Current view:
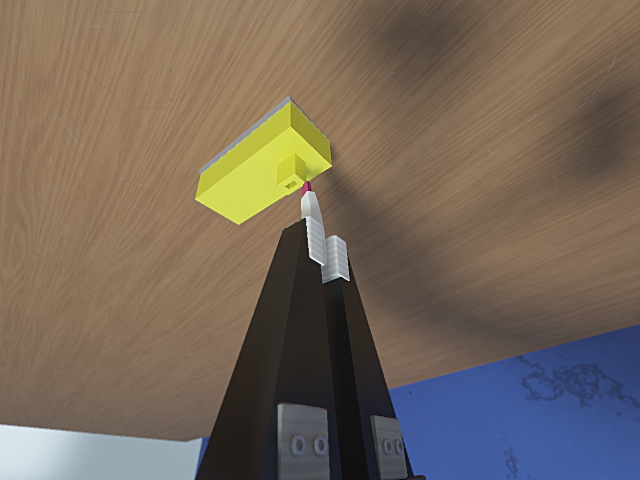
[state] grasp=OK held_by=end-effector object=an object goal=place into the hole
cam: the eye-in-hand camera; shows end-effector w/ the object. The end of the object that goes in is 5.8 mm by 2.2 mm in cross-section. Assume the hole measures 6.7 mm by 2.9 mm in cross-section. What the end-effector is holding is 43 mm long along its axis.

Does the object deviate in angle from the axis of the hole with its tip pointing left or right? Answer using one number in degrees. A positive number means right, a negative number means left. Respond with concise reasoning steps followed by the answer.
Tip at (305, 182)
10 mm back along its center line: (308, 200)
If it were straight, that would be at (306, 198)
The difference has a component of 2.3 px right
At about 2.21 px/mm, that's 2.3 / 2.21 = 1.0 mm
Its tail end leans asin(1.0 / 10) = 6° that way, so its tip points left
So: -6

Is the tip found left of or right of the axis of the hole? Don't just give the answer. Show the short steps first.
Tip at (305, 182), hole at (291, 185)
Gap along the axis ≈ 4.1 mm
Pushed straight in, it lands at (305, 176)
Its miss has a component of 14.4 px right
Scale that way ≈ 2.07 px/mm
Offset = 14.4 / 2.07 = 7.0 mm
So: right

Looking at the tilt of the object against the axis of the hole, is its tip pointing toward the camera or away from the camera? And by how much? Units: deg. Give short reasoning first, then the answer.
Tip at (305, 182)
10 mm back along its center line: (308, 200)
If it were straight, that would be at (306, 198)
The difference has a component of 1.8 px away from the camera
At about 1.5 px/mm, that's 1.8 / 1.5 = 1.2 mm
Its tail end leans asin(1.2 / 10) = 7° that way, so its tip points toward the camera
So: toward, 7°

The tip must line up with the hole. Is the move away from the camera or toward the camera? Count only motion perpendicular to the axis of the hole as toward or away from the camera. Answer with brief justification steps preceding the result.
Tip at (305, 182), hole at (291, 185)
Gap along the axis ≈ 4.1 mm
Pushed straight in, it lands at (305, 176)
Its miss has a component of 8.7 px toward the camera
Scale that way ≈ 1.5 px/mm
Offset = 8.7 / 1.5 = 5.8 mm
So: away

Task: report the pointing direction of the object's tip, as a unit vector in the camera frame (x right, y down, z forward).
[-0.14, -0.88, 0.46]

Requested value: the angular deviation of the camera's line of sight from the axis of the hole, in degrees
45°
